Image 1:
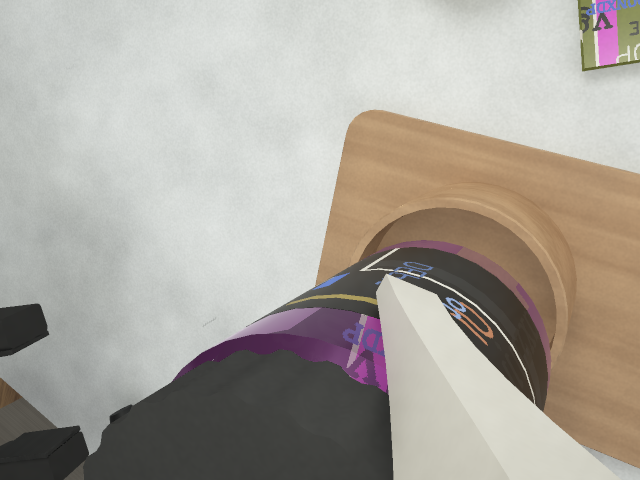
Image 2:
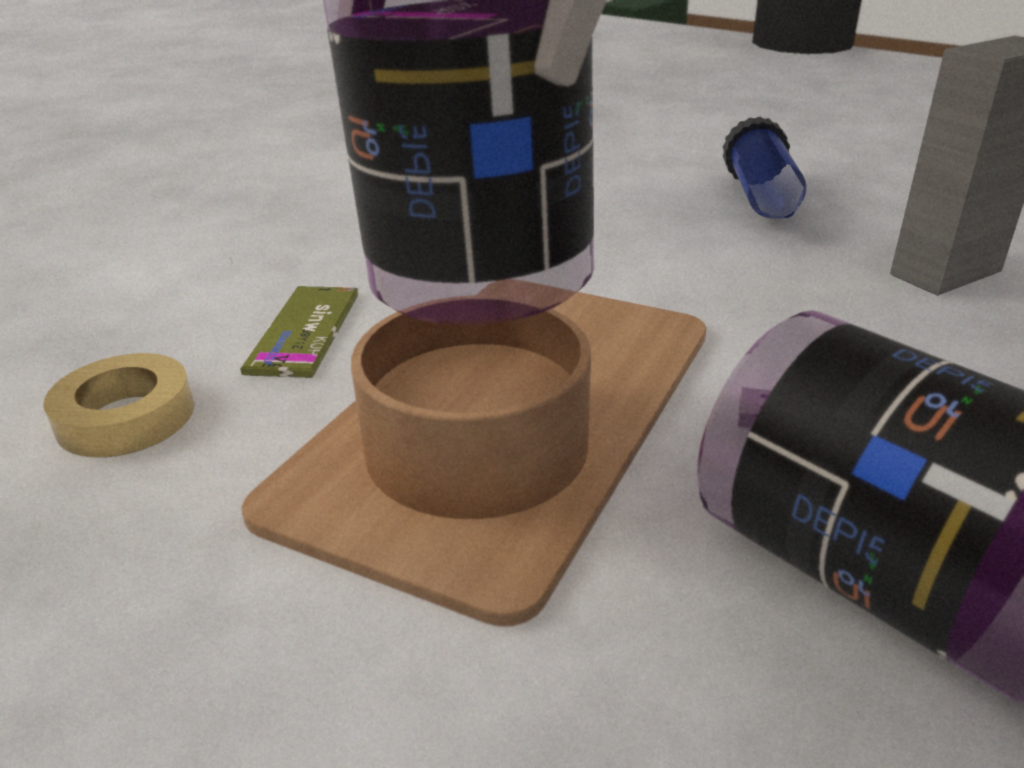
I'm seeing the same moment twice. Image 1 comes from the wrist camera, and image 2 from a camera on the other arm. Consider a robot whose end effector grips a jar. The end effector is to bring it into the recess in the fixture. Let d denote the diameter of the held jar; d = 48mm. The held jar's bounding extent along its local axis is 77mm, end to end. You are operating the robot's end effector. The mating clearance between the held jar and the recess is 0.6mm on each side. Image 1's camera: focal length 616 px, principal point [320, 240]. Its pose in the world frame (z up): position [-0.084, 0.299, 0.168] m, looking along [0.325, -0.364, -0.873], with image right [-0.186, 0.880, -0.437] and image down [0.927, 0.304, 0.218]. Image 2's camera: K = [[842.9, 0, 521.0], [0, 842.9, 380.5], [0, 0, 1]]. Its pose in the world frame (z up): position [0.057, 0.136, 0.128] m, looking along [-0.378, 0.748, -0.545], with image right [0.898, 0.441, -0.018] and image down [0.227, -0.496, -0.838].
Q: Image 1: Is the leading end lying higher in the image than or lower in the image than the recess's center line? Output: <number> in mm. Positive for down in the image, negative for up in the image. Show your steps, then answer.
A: Leading end at [432, 348], recess at [446, 309]
Gap along the axis ≈ 17.4 mm
Pushed straight in, it lands at [452, 321]
Its miss has a component of 11.4 px down in the image
Scale that way ≈ 3.95 px/mm
Offset = 11.4 / 3.95 = 2.9 mm
Final answer: 2.9

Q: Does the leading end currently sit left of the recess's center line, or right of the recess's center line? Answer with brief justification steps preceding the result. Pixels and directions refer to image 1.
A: Leading end at [432, 348], recess at [446, 309]
Gap along the axis ≈ 17.4 mm
Pushed straight in, it lands at [452, 321]
Its miss has a component of 6.8 px right
Scale that way ≈ 4.2 px/mm
Offset = 6.8 / 4.2 = 1.6 mm
Final answer: Right

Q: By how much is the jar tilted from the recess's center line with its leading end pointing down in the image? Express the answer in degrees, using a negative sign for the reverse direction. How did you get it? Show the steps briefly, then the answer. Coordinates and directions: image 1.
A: Leading end at [432, 348]
50 mm back along its center line: [342, 467]
If it were straight, that would be at [335, 479]
The difference has a component of 13.3 px up in the image
At about 6.18 px/mm, that's 13.3 / 6.18 = 2.2 mm
Its tail end leans asin(2.2 / 50) = 3° that way, so its leading end points down in the image
Final answer: 3

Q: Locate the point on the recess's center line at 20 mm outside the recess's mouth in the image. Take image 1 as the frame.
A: [422, 339]

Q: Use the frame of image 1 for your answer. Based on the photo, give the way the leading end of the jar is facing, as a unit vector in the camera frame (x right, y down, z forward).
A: [0.42, -0.18, 0.89]

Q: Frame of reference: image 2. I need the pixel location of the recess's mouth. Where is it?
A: [471, 349]

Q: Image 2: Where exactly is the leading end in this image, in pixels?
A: [482, 277]

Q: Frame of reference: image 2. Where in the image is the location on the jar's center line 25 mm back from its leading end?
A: [472, 162]

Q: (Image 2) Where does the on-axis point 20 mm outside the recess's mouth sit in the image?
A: [466, 268]

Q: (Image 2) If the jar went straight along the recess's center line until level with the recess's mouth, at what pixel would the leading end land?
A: [485, 347]

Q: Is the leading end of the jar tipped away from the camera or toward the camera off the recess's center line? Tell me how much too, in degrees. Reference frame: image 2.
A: Toward, 2°

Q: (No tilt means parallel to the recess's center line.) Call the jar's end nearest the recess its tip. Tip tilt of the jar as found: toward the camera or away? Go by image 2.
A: As found, the tip is tilted 2° toward the camera.

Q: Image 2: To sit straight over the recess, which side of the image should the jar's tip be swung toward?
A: Left

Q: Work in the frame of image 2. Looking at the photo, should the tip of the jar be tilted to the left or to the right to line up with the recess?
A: To the left.
